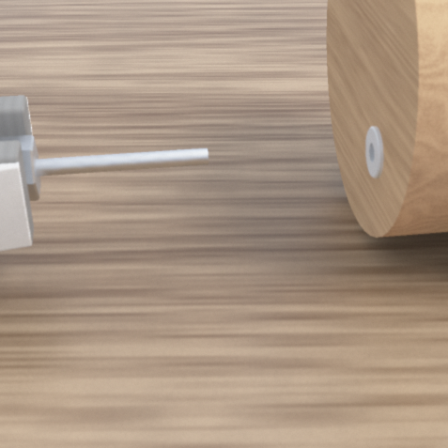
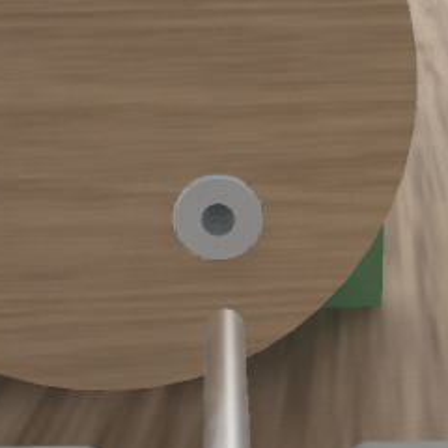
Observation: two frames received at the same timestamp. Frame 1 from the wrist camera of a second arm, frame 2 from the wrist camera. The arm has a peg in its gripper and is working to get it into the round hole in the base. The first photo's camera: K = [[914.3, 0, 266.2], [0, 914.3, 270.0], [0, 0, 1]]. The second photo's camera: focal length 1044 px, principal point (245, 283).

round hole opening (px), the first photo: (371, 152)
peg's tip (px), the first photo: (207, 156)
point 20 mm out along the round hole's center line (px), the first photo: (296, 157)
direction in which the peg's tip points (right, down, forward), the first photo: [0.99, -0.08, 0.14]
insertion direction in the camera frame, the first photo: [0.99, -0.08, 0.14]
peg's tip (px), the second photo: (224, 326)
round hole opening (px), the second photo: (218, 220)
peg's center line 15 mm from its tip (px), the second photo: (225, 392)
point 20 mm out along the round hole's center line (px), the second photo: (217, 269)
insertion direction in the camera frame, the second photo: [-0.02, -0.38, 0.92]
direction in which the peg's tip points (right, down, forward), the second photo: [-0.02, -0.38, 0.92]
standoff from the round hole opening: 43.0 mm
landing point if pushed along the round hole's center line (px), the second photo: (223, 203)
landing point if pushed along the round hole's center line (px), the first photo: (373, 145)
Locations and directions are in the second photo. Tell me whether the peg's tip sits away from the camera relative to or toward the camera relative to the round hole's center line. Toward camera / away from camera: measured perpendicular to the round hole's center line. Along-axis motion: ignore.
toward
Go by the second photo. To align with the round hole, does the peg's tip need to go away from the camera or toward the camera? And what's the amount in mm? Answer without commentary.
2.5 mm away
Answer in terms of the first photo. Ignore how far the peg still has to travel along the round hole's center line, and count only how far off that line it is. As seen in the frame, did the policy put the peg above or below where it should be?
Above
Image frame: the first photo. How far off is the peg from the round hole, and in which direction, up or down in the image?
1.8 mm up
